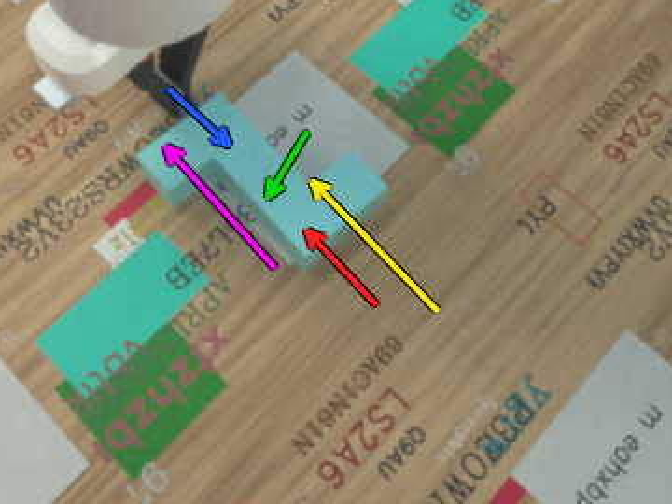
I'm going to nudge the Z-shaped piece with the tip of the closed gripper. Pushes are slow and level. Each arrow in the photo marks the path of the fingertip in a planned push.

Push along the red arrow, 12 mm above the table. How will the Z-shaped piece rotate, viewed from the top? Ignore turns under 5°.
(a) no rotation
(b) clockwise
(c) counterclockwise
a
